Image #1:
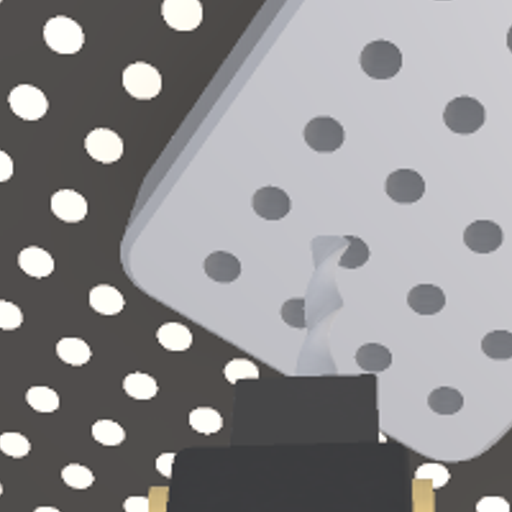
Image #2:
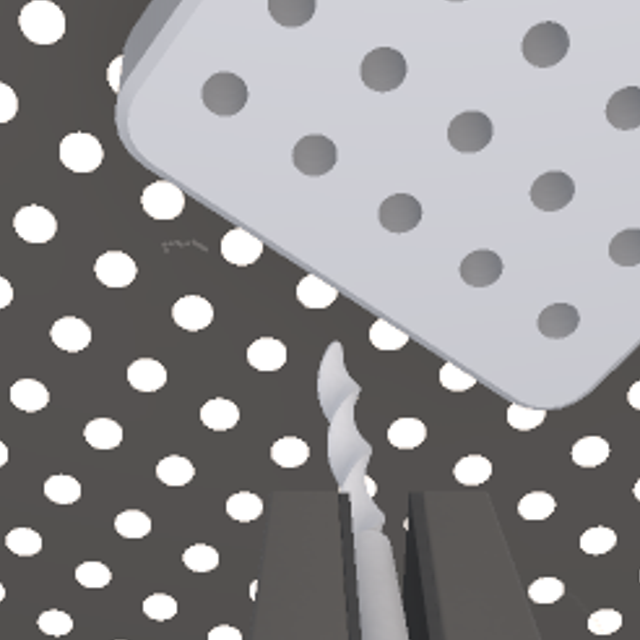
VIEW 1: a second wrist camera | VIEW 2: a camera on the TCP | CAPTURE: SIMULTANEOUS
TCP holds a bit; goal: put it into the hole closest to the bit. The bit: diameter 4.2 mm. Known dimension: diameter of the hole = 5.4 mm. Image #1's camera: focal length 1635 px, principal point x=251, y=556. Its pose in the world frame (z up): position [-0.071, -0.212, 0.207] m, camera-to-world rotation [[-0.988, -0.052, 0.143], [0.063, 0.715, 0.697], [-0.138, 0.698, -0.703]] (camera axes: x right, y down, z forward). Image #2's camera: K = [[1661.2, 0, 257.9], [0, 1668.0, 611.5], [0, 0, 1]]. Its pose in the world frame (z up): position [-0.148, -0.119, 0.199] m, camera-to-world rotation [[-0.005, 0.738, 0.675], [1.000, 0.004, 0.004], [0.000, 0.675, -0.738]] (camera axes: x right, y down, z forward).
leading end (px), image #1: x=330, y=242
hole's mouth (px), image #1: x=381, y=60
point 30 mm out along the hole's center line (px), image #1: x=359, y=188
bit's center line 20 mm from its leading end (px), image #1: x=317, y=362
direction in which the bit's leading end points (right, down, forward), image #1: [0.10, -0.74, 0.67]
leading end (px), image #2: x=333, y=358
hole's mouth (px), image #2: x=314, y=155
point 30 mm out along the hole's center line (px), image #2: x=321, y=290
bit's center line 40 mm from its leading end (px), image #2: x=378, y=612
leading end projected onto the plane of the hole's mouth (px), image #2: x=322, y=173
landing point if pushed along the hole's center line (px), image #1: x=362, y=67
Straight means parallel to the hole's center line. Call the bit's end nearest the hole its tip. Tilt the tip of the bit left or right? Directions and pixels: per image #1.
Right
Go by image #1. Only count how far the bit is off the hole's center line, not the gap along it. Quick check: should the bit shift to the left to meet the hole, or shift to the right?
It should shift to the right.
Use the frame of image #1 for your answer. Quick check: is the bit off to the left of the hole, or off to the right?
It's off to the left.
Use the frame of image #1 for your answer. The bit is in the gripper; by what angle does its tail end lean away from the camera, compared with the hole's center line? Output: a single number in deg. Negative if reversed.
3
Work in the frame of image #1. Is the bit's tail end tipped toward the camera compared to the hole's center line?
no
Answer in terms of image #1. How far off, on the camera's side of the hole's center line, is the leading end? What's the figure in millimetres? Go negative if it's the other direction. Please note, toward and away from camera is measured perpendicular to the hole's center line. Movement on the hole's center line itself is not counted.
-1
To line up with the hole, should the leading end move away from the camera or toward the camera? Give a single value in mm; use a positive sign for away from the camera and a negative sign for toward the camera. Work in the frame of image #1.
-1
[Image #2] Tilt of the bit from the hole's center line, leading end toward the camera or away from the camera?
away
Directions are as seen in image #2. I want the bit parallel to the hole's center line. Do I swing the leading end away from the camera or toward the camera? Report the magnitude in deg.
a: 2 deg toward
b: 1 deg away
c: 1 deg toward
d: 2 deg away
a
